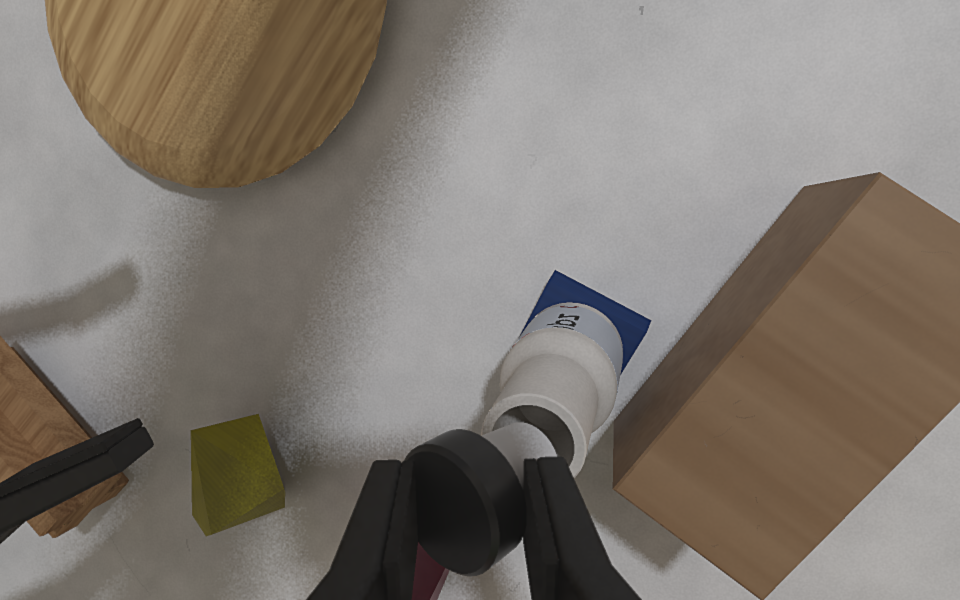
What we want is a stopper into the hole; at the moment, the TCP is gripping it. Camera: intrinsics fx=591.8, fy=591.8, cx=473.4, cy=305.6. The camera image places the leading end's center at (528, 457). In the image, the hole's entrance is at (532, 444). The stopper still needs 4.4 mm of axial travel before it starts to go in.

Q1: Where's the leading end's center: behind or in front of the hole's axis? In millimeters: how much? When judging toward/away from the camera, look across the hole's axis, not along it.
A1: Behind, 1 mm

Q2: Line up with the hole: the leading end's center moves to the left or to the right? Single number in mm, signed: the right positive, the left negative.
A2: 0

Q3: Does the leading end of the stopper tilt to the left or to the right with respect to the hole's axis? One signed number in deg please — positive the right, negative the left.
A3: +23

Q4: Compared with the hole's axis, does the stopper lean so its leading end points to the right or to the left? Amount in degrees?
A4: Right, 23 deg

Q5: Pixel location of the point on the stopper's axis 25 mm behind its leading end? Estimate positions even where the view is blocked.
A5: (447, 509)

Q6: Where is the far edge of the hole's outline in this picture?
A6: (518, 477)

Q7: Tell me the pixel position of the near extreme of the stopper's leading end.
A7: (538, 429)

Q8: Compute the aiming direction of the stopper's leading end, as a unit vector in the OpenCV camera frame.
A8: [0.66, -0.19, 0.72]

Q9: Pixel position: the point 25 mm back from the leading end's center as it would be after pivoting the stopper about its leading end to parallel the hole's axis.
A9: (498, 528)

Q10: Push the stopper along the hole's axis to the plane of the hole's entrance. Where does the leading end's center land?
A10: (532, 447)

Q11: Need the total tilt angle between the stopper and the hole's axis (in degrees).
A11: 24 deg
